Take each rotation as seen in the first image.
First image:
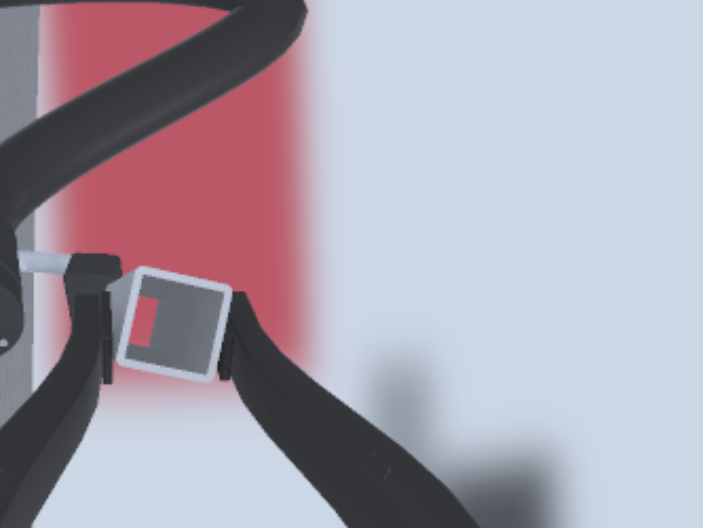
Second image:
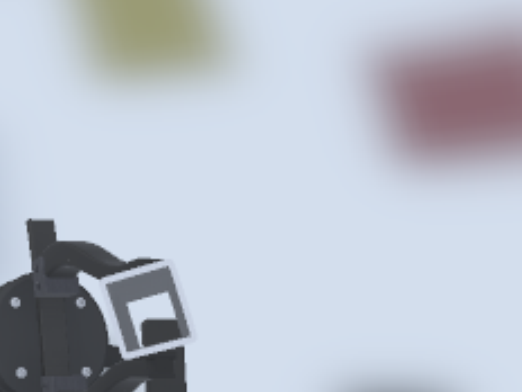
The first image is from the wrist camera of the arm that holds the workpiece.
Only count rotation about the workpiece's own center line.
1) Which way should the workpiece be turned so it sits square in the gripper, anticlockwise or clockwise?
anticlockwise
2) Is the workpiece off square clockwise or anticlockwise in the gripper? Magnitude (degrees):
clockwise, 13°
